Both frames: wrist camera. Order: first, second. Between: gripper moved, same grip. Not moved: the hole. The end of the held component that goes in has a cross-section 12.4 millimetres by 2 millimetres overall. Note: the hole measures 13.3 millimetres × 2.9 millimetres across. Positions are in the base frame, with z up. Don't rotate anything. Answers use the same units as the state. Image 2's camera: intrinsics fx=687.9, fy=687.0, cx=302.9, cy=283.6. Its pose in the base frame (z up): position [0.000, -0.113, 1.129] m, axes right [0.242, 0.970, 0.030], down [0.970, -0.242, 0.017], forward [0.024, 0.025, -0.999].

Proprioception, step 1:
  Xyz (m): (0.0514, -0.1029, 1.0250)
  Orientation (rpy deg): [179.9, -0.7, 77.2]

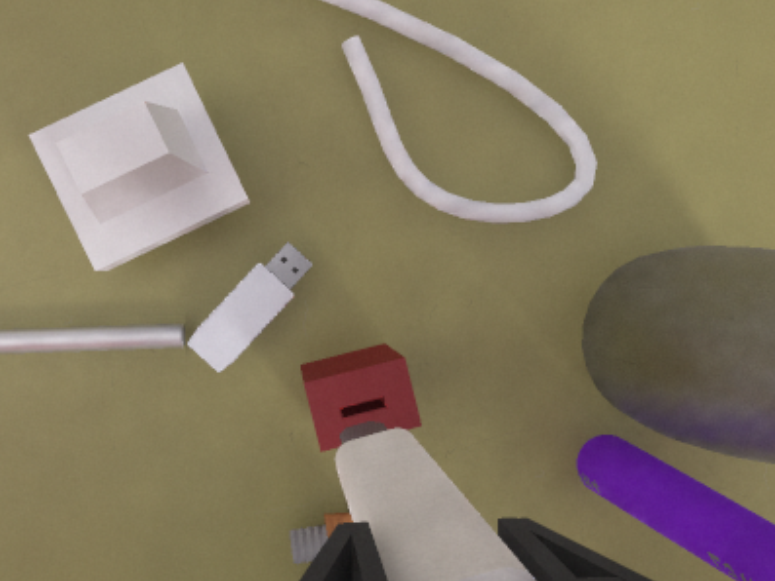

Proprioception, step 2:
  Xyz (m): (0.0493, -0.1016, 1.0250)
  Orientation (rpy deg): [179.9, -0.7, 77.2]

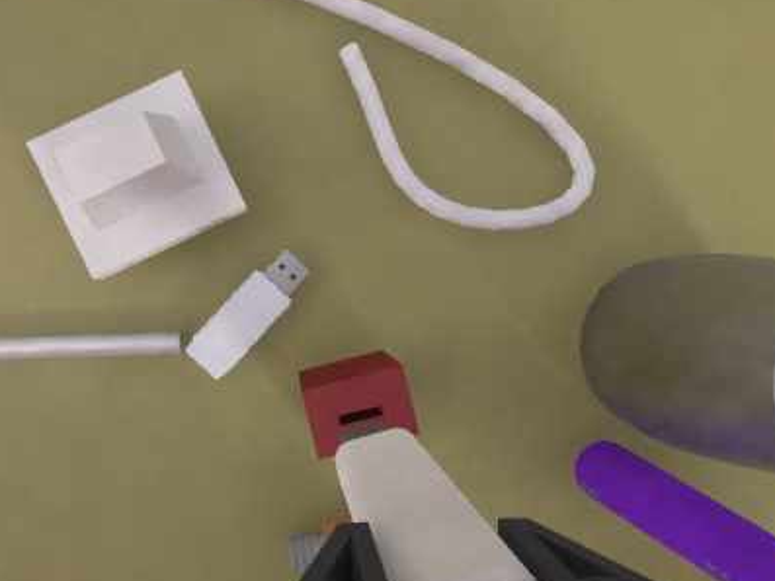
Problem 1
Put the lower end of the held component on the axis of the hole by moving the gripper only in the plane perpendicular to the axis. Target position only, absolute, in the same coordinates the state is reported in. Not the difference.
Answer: (0.0493, -0.0995, 1.0250)
